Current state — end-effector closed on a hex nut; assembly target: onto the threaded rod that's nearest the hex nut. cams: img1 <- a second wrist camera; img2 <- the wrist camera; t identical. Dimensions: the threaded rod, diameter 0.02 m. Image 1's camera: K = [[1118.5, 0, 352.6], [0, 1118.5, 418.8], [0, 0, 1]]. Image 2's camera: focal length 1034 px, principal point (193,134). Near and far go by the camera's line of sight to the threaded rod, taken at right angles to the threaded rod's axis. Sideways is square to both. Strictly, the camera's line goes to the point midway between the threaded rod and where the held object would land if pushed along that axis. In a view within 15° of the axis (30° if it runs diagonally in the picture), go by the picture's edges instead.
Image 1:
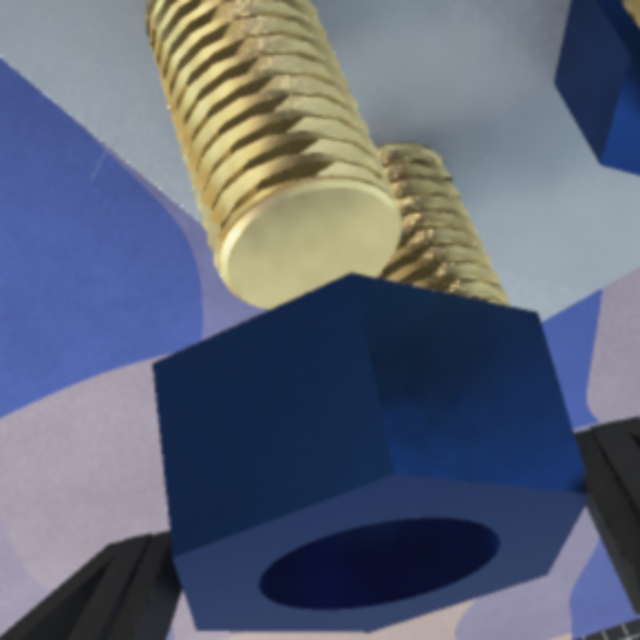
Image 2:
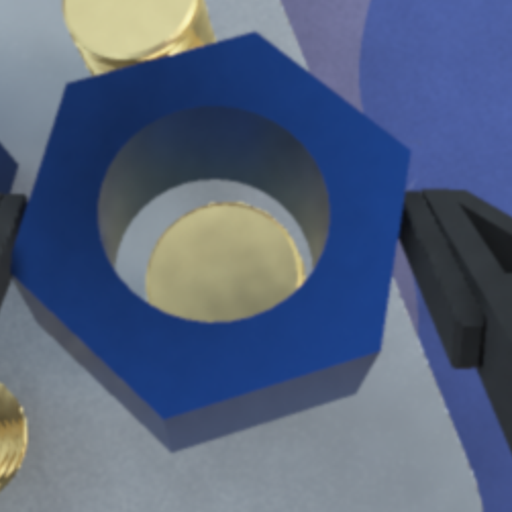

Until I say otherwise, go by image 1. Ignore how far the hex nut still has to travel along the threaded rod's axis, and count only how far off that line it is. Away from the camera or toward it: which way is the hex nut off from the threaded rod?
toward

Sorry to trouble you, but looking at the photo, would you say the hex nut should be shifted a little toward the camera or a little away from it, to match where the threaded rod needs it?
away

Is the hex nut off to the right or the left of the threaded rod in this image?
The left

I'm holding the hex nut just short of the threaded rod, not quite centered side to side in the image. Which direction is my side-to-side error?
Leftward.

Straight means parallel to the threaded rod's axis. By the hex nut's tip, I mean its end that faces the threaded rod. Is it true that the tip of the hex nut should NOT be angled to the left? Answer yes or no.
no

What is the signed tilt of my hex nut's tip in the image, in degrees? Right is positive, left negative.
7°

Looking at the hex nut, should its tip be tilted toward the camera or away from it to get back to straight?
away

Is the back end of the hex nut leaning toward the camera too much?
No
